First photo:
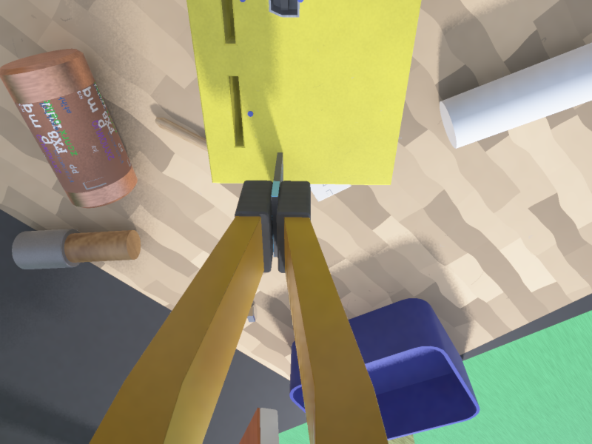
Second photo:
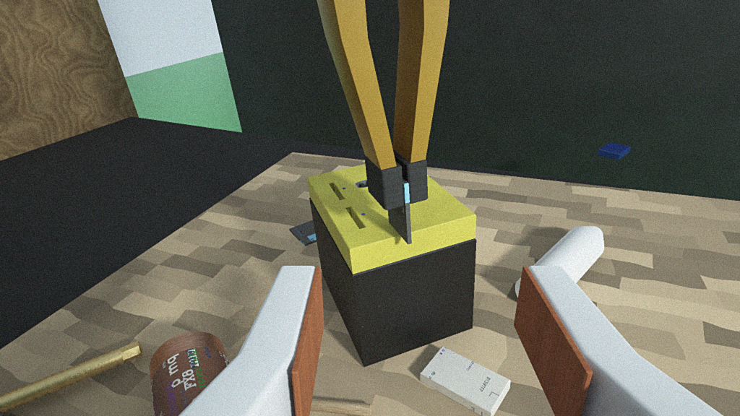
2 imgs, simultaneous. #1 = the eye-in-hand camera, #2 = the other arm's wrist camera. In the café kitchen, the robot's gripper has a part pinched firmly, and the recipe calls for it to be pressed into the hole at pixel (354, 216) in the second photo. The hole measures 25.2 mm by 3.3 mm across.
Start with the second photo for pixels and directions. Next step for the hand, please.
Shift the part 22.5 mm left and 20.5 mm away from the camera. Then guide it straight in.
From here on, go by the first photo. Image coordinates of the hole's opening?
(236, 113)
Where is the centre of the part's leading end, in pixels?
(280, 180)
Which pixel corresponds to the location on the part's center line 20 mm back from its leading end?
(277, 208)
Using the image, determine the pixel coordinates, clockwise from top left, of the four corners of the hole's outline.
(228, 76), (238, 76), (243, 146), (235, 146)
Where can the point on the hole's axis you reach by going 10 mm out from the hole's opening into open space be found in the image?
(232, 124)
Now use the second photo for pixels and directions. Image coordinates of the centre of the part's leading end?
(399, 232)
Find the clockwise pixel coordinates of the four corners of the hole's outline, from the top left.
(345, 207), (350, 205), (365, 226), (359, 228)
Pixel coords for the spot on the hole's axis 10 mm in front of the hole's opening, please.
(352, 200)
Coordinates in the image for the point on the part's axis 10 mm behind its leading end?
(398, 215)
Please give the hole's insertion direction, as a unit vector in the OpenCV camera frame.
[0.08, 0.87, 0.49]
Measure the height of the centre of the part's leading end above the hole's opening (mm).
0.5
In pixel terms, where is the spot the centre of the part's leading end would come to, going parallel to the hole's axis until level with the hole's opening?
(399, 233)
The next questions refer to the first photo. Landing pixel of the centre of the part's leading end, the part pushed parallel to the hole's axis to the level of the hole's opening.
(280, 180)
